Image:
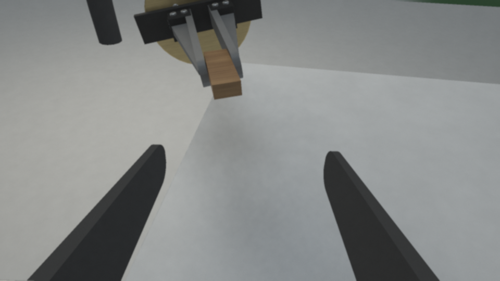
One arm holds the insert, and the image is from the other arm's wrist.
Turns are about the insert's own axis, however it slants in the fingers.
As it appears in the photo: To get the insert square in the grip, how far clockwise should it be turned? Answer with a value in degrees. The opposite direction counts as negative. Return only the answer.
-5
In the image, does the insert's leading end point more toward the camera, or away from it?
Toward
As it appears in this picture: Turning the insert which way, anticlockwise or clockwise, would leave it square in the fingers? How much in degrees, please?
5° anticlockwise
